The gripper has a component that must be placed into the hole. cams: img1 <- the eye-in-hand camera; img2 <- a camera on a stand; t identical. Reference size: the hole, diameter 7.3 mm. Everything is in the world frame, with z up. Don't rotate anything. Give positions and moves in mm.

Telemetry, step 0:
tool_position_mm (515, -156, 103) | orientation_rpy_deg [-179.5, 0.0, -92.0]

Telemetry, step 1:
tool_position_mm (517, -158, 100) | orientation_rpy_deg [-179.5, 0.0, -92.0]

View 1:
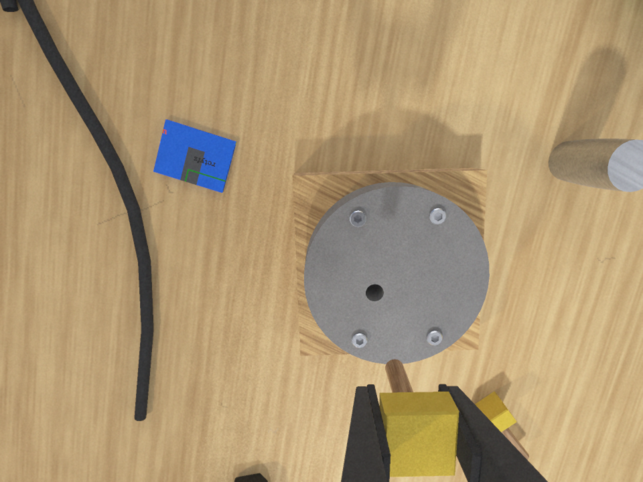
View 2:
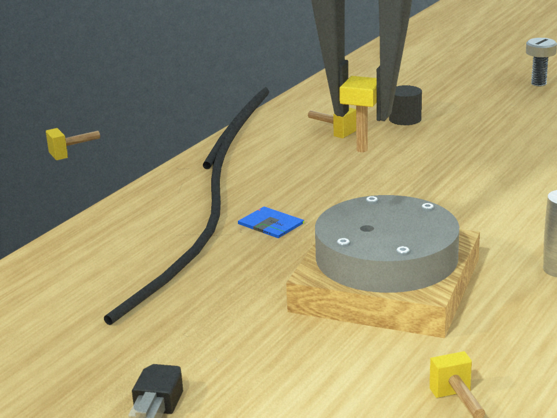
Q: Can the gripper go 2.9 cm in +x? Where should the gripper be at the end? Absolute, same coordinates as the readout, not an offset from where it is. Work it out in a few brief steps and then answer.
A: Now at (517, -158, 100)
Move by (29, 0, 0)
x: 517 + 29 = 546
y: -158 + 0 = -158
z: 100 + 0 = 100
Final answer: (546, -158, 100)
